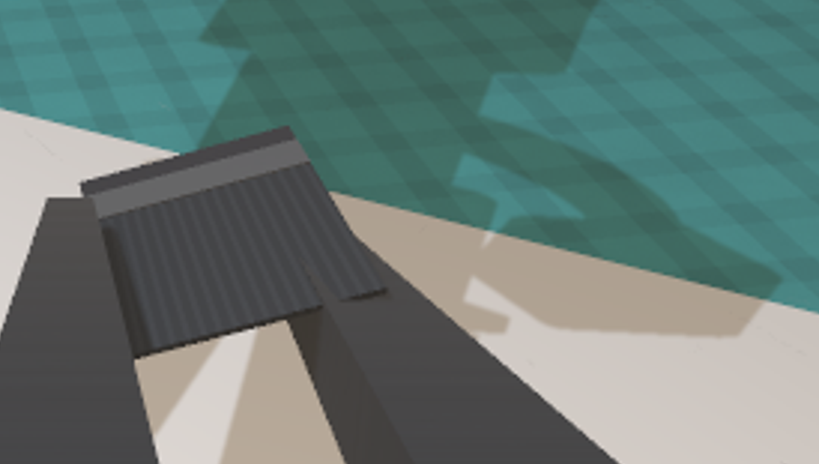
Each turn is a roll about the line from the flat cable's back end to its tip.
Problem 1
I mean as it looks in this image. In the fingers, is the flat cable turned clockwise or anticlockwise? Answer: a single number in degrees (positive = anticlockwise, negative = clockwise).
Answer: +16.7

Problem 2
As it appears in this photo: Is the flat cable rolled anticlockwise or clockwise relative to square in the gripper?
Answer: anticlockwise

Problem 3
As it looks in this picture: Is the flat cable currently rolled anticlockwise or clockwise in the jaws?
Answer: anticlockwise
